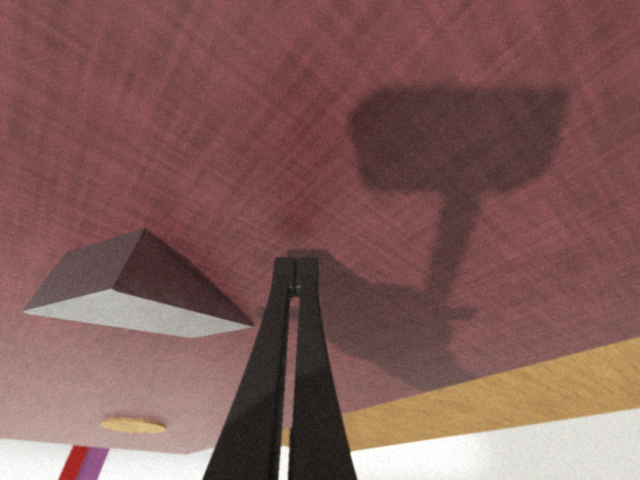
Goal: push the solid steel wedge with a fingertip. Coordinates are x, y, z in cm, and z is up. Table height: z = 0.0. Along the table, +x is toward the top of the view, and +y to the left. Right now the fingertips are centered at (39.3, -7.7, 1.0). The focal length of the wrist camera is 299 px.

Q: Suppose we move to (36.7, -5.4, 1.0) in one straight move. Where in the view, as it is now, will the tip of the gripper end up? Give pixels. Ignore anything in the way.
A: (254, 293)

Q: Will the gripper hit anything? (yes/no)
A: no
